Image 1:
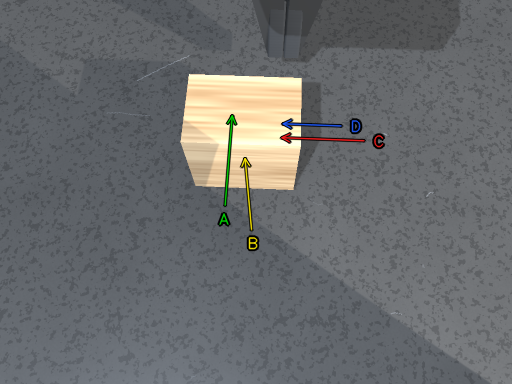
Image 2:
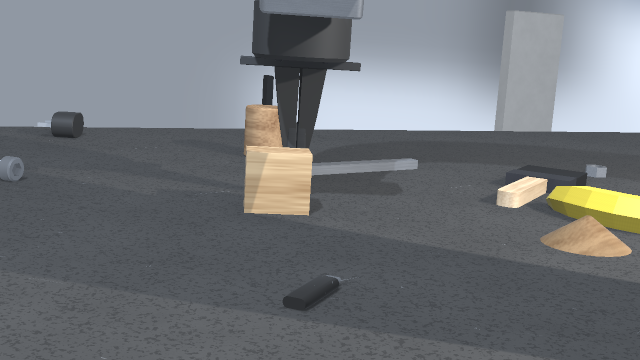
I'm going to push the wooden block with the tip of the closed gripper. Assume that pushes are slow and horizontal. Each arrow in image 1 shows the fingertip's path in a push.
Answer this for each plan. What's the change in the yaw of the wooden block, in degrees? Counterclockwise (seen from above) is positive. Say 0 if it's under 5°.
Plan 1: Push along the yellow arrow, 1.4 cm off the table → 0
